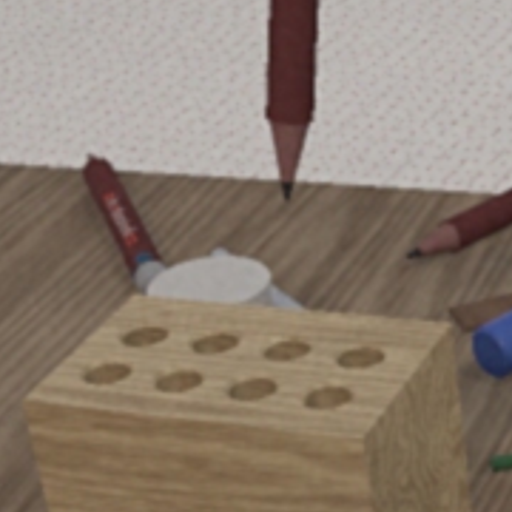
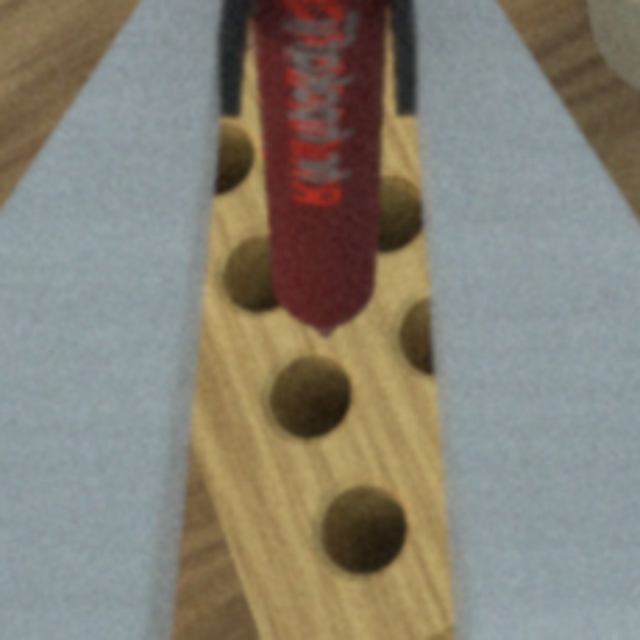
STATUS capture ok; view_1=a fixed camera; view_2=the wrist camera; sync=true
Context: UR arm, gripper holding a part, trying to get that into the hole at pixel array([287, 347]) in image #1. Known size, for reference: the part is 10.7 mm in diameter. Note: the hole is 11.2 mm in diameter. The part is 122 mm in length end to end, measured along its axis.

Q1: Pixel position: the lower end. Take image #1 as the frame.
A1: [286, 200]
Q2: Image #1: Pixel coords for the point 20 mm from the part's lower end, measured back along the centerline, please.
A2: [290, 109]
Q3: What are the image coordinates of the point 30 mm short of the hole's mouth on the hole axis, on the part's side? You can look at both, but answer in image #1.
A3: [268, 231]
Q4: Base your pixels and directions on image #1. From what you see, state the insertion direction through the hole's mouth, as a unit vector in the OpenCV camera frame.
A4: [0.07, 0.85, 0.53]
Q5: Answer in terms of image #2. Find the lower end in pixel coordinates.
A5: [325, 333]
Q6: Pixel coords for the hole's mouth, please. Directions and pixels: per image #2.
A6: [439, 332]
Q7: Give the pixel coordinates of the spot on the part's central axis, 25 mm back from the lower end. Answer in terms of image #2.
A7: [323, 253]
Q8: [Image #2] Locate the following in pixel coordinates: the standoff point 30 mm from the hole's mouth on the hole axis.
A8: [390, 253]
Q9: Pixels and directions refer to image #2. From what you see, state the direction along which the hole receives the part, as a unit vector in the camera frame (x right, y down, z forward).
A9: [0.24, 0.49, 0.84]
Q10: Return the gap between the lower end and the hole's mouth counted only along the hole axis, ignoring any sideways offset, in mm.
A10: 43
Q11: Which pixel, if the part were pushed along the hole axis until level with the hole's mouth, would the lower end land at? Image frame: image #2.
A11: [405, 437]
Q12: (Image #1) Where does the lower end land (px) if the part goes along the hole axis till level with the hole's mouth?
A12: [312, 371]
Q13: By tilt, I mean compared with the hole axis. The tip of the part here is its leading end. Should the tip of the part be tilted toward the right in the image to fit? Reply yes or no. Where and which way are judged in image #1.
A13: yes
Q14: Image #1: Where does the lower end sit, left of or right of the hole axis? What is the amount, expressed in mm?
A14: 5 mm right
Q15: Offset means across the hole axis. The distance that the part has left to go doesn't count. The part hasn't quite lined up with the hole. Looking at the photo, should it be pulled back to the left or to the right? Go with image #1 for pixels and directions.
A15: It should be pulled back to the left.
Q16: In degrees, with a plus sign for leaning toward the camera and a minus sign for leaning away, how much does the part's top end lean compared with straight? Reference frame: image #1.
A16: -9°
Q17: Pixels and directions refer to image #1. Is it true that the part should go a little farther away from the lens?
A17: Yes
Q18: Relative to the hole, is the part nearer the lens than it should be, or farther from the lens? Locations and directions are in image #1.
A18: Nearer
